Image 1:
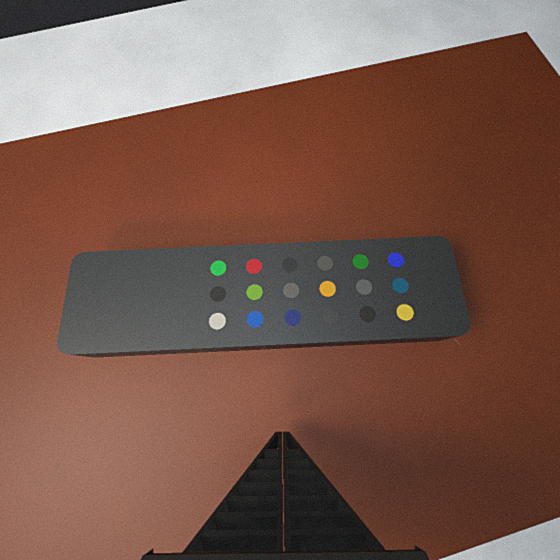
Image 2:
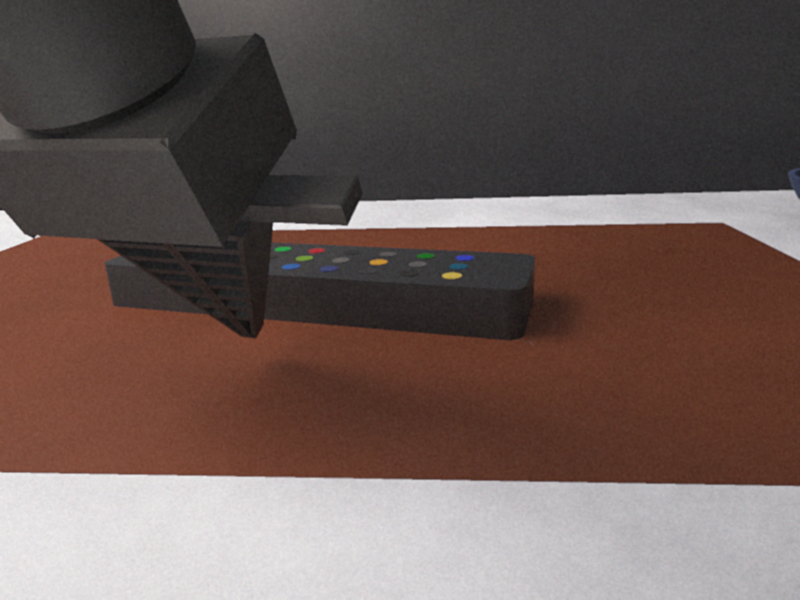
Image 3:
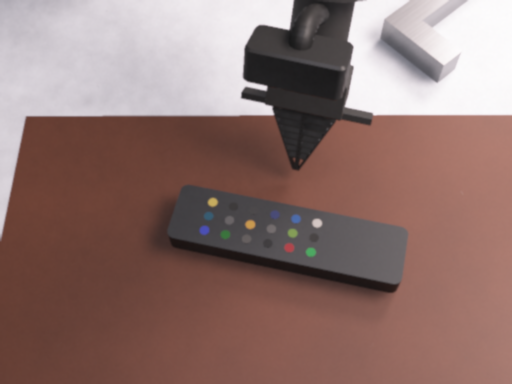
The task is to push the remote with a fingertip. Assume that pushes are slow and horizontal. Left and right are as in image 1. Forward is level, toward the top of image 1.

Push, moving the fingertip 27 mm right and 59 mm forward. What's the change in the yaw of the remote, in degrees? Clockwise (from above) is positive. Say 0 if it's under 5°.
-15

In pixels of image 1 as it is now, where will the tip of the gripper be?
[341, 295]
